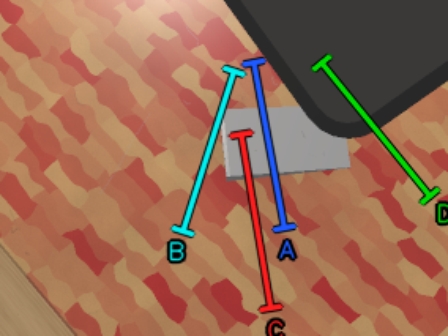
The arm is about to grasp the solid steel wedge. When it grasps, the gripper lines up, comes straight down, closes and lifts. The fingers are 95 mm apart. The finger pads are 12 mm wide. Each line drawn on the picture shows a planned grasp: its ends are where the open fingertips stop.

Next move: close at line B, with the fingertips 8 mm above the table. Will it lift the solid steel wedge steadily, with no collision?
No.
